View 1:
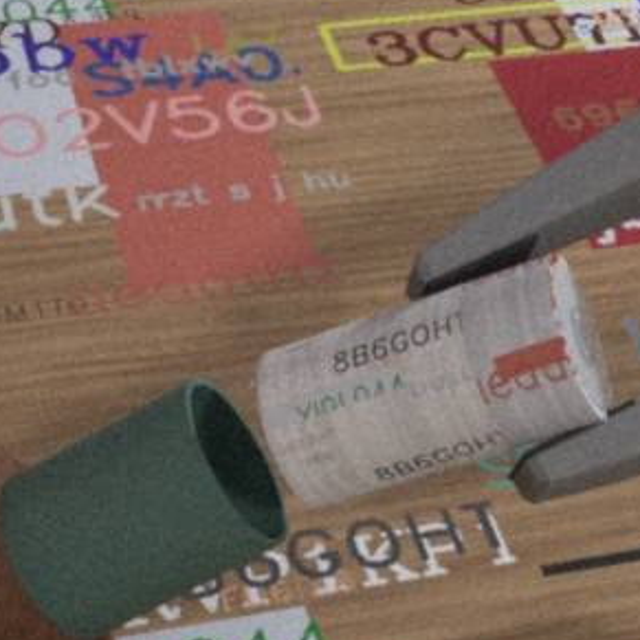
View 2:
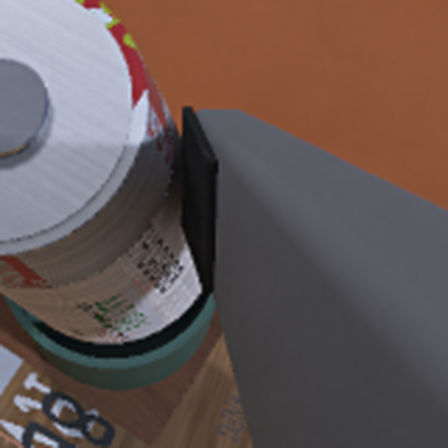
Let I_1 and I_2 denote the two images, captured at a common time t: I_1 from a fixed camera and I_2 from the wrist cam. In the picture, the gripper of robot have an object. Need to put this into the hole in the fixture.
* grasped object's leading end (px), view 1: (294, 430)
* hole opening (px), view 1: (238, 461)
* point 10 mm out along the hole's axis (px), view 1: (280, 439)
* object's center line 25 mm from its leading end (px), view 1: (408, 393)
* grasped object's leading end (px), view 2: (110, 234)
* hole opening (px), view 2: (111, 250)
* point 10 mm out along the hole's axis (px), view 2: (109, 239)
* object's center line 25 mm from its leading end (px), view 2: (73, 193)
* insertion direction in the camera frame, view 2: [0.08, 0.29, 0.95]
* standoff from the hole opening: 13.3 mm
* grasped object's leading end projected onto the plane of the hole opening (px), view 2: (112, 250)
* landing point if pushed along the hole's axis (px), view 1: (237, 460)
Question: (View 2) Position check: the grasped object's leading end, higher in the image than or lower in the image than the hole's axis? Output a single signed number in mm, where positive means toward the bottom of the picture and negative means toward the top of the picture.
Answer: 0.0
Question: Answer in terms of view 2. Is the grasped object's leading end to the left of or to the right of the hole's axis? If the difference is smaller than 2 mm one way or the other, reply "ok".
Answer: ok
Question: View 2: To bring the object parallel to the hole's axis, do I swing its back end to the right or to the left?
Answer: right
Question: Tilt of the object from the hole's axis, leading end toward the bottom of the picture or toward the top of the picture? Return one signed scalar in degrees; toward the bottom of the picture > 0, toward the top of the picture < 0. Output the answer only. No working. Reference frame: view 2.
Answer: +3
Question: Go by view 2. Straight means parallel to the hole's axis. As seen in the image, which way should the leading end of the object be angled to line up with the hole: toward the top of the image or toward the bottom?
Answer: top
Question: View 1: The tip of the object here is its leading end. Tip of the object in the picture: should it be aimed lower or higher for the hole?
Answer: lower
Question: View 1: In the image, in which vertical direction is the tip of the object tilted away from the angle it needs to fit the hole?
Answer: Up
